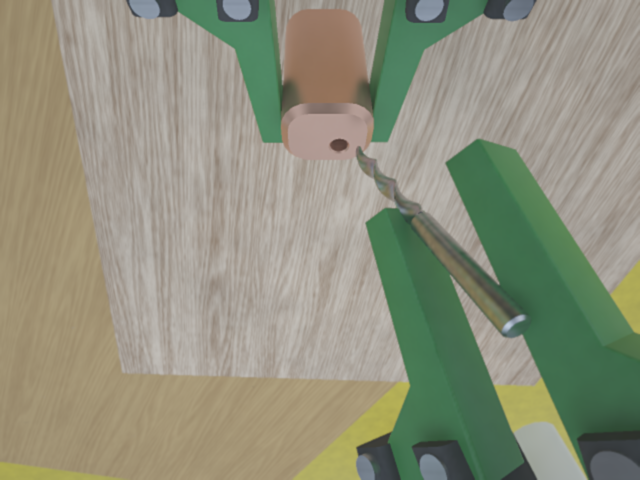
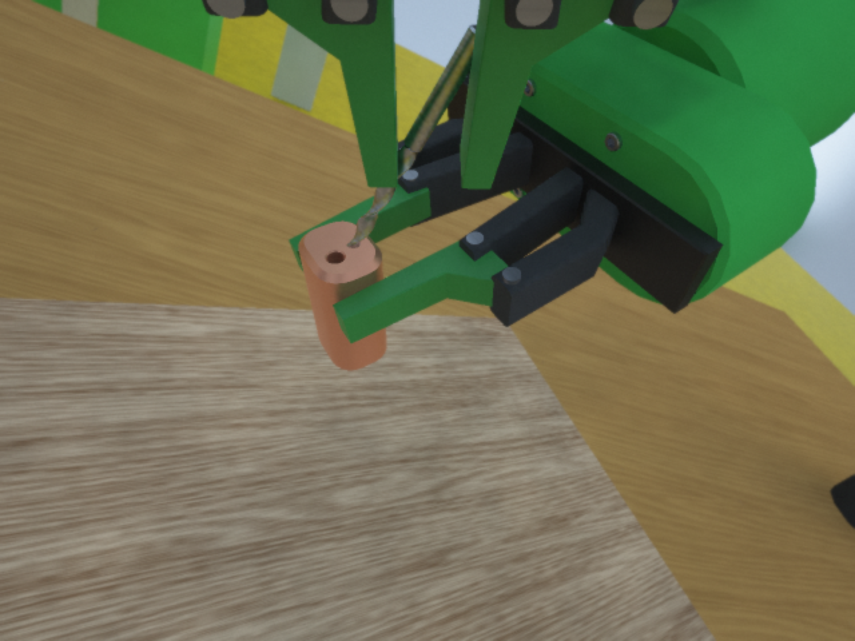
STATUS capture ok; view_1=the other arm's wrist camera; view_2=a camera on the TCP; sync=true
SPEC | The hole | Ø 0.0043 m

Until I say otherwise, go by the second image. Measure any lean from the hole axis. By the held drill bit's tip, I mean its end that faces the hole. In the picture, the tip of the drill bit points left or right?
left

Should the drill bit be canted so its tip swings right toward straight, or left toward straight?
Right

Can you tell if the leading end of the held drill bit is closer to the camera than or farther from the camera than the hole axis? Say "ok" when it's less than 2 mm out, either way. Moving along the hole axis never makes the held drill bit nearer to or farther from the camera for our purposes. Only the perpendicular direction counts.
Closer

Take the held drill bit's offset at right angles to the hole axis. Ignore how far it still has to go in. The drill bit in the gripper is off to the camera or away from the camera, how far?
To the camera, 2.7 mm.
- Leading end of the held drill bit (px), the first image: (358, 153)
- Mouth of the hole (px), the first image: (339, 146)
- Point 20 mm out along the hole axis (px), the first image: (343, 214)
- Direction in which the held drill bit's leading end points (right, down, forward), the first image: [-0.27, -0.57, 0.78]
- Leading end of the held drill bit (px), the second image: (353, 245)
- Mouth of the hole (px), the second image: (335, 256)
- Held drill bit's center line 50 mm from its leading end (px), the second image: (469, 50)
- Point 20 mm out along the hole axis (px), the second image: (325, 188)
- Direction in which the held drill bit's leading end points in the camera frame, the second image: [-0.49, 0.56, 0.67]
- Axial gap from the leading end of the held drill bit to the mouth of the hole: 5.5 mm
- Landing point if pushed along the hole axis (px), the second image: (355, 262)
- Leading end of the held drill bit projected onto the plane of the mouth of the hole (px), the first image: (357, 136)

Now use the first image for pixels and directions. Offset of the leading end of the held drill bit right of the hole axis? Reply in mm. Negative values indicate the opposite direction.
4.5
